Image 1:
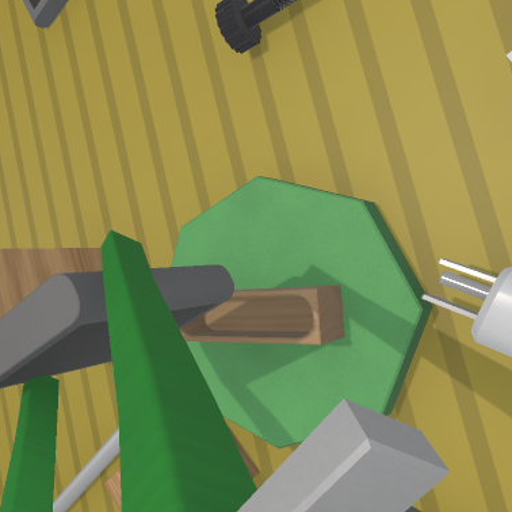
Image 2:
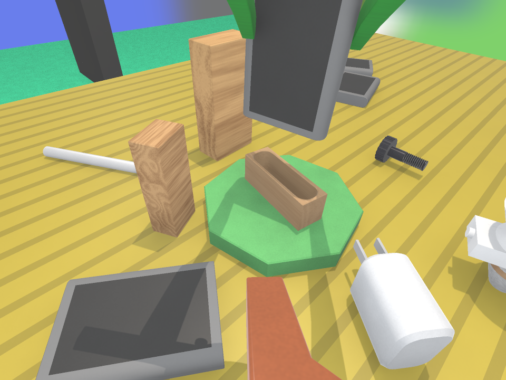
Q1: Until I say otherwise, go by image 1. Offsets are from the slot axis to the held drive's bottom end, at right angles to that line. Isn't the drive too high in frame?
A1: Yes
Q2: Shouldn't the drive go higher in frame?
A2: No
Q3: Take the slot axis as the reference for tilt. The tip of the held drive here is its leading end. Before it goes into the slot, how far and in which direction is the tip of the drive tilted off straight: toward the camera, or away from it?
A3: 3° away from the camera
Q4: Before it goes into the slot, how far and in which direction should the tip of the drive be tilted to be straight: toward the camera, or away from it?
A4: 3° toward the camera
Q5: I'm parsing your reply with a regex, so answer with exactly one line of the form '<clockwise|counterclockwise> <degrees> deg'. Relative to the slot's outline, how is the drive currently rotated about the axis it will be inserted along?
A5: counterclockwise 26 deg
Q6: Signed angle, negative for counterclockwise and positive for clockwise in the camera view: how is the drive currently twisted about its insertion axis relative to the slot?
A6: -26°
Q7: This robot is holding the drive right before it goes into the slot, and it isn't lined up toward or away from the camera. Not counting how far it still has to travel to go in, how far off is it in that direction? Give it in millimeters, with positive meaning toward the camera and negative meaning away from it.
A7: -9.7 mm
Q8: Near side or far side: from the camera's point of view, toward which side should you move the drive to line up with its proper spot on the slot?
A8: Near side
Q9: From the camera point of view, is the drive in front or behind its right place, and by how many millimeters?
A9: Behind, 9.7 mm
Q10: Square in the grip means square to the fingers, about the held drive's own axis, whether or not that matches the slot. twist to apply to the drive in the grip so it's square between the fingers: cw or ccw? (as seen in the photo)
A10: ccw
